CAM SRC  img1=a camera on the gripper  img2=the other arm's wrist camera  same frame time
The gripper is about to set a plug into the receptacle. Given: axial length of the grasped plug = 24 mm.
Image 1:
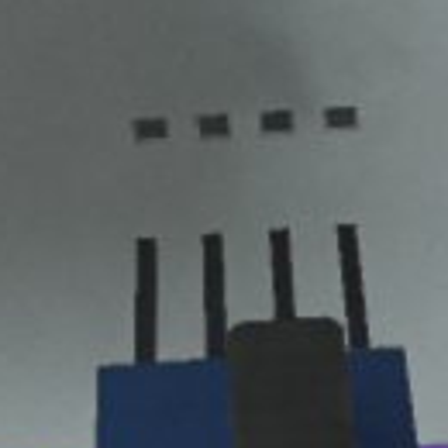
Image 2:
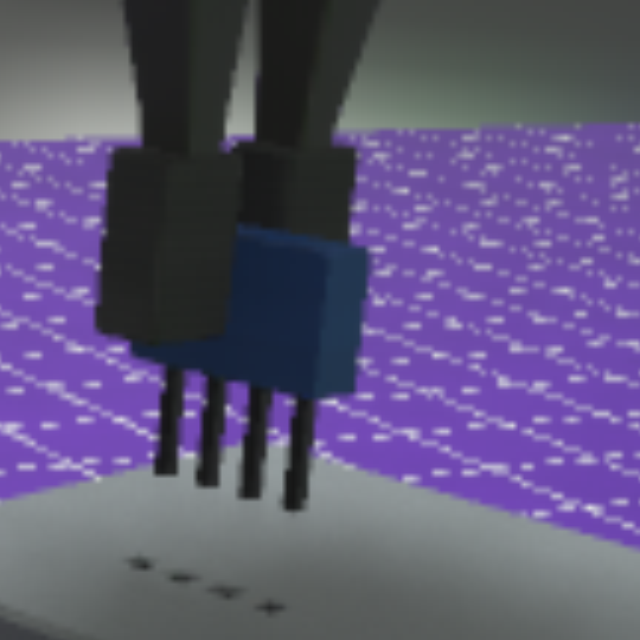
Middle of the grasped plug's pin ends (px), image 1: x=246, y=236
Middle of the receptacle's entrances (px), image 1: x=244, y=125
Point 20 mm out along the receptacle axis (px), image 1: x=247, y=359
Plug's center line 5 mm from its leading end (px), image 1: x=249, y=297
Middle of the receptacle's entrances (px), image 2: x=203, y=583
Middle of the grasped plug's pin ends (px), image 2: x=227, y=491
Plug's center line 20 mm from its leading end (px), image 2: x=250, y=280
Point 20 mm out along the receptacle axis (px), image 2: x=224, y=377
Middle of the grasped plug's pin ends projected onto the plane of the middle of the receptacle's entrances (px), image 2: x=218, y=580
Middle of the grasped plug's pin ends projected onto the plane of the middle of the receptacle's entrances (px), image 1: x=245, y=142
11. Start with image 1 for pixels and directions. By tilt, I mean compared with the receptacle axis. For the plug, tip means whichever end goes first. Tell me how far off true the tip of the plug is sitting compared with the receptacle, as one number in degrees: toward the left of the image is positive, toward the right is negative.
2°
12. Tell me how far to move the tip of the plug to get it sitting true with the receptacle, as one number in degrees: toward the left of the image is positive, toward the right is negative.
-2°
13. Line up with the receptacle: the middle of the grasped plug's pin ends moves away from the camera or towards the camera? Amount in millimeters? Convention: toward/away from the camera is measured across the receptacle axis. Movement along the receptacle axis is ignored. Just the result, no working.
Towards, 2 mm
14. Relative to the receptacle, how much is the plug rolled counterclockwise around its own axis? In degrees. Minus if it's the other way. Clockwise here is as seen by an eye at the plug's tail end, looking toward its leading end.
-1
